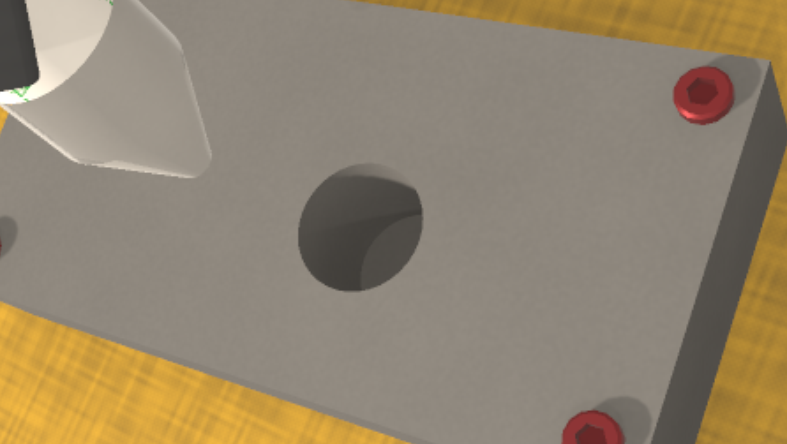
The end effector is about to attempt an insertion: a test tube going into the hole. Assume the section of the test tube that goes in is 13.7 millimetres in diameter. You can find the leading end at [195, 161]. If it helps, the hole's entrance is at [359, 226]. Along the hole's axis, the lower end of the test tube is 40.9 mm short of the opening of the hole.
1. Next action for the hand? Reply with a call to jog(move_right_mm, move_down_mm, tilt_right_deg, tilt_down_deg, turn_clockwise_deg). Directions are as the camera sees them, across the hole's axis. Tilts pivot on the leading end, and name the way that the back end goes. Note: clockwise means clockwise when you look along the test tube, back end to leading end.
jog(-0.9, -7.3, 3, 8, 0)
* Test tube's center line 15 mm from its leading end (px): [97, 76]
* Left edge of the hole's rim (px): [297, 236]
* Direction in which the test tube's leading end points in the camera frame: [0.48, 0.41, 0.77]
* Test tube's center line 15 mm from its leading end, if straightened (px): [103, 96]
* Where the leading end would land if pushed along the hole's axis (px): [367, 282]
